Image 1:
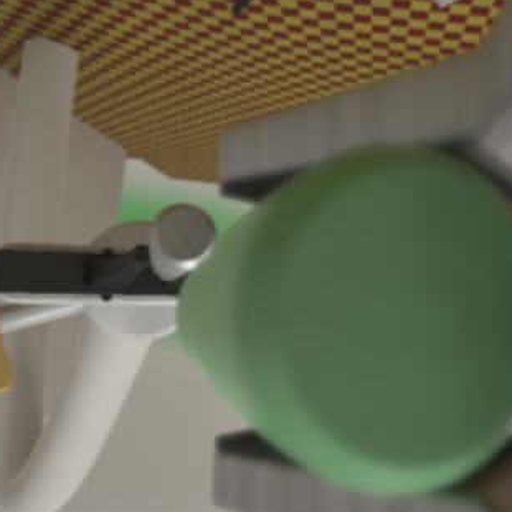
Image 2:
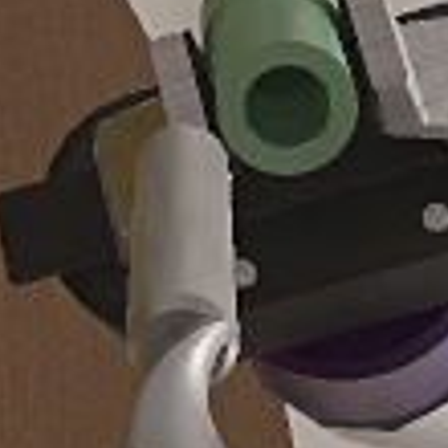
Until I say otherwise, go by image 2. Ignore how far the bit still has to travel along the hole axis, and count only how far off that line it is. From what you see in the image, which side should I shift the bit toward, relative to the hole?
The right

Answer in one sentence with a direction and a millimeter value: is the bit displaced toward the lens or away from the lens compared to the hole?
It is displaced 3.2 mm toward the lens.

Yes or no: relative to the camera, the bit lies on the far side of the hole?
No

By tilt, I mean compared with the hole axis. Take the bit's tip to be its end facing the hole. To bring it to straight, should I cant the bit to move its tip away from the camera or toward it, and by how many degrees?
Tip away from the camera, 3.9°

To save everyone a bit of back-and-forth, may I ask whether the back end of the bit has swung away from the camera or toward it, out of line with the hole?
Away
